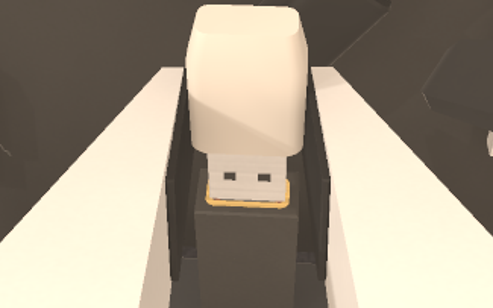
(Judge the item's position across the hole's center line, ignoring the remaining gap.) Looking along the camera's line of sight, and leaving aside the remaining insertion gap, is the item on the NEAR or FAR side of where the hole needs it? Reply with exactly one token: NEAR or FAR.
NEAR
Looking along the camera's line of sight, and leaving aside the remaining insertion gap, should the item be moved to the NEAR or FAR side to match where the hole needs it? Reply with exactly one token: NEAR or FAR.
FAR
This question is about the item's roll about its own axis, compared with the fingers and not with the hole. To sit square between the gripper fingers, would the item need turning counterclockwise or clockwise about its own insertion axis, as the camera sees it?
Counterclockwise
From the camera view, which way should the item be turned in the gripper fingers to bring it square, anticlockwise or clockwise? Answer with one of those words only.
anticlockwise
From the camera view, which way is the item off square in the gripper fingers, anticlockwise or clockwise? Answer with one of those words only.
clockwise
